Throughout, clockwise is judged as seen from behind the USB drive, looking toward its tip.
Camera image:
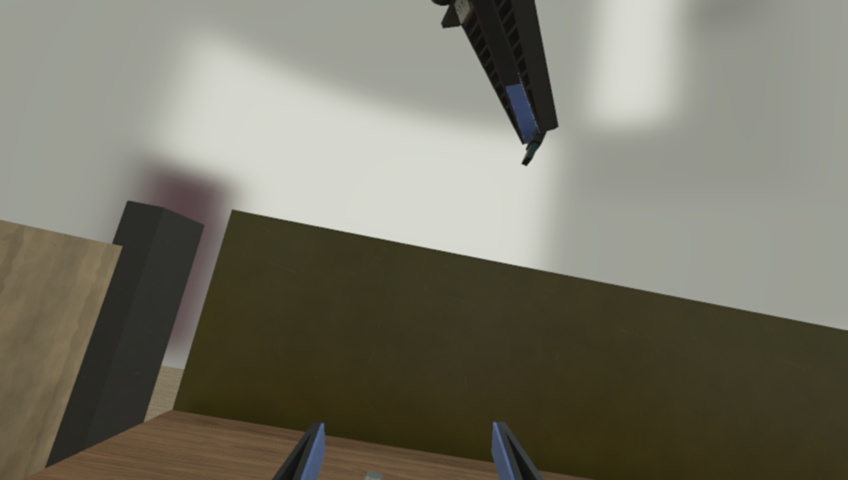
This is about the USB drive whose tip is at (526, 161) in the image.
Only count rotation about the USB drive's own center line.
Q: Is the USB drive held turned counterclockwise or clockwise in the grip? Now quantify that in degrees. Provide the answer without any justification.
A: clockwise, 14°
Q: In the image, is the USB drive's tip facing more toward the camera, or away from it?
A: toward
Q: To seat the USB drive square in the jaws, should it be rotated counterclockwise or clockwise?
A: counterclockwise
